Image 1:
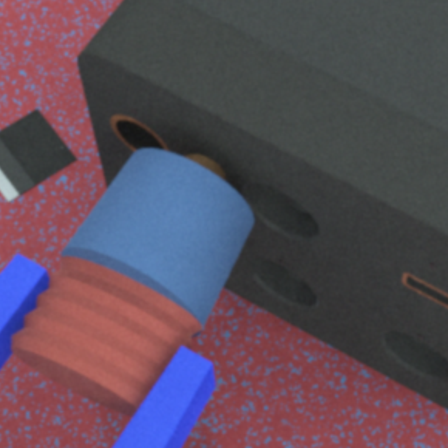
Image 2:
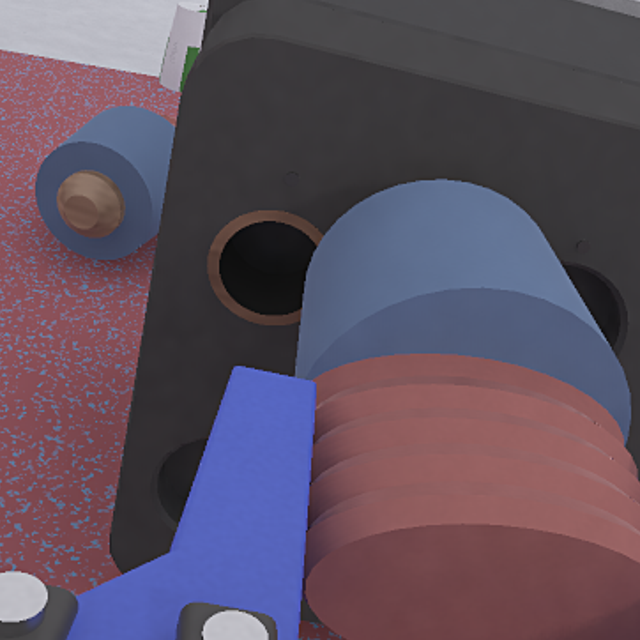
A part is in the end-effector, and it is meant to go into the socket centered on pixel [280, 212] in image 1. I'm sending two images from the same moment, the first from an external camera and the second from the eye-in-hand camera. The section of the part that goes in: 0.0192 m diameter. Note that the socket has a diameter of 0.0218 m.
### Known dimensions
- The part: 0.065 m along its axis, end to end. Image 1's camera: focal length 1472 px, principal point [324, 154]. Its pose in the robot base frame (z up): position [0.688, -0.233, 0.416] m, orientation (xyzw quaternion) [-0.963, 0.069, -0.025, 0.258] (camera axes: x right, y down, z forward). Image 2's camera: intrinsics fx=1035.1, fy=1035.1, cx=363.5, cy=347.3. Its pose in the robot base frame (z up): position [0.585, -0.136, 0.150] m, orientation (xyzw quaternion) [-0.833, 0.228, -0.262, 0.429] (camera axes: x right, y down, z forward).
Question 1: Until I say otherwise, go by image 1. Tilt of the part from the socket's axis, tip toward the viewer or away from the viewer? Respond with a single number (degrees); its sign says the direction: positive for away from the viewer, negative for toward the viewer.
-0.9

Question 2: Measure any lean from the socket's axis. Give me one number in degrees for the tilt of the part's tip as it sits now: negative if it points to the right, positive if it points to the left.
+4.4°

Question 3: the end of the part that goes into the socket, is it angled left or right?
left
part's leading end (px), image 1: [207, 166]
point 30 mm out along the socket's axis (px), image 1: [218, 304]
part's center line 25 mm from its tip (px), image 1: [159, 245]
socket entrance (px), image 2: [549, 331]
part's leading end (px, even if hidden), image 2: [424, 268]
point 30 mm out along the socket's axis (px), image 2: [586, 447]
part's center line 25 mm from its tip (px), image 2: [445, 364]
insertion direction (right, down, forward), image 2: [0.00, -0.51, 0.86]
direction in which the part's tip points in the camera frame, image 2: [-0.06, -0.55, 0.83]
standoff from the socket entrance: 0.5 mm
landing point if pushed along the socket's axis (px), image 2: [424, 266]
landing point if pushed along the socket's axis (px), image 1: [208, 164]

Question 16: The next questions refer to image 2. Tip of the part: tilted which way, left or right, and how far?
2.4° to the left

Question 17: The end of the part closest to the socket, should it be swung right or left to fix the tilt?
It should be swung right.

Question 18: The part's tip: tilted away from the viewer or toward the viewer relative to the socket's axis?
toward

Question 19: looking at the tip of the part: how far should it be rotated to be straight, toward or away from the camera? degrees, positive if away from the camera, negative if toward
+3.8°

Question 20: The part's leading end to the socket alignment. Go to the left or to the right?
right

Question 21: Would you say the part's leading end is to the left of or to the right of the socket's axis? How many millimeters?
left, 16.2 mm
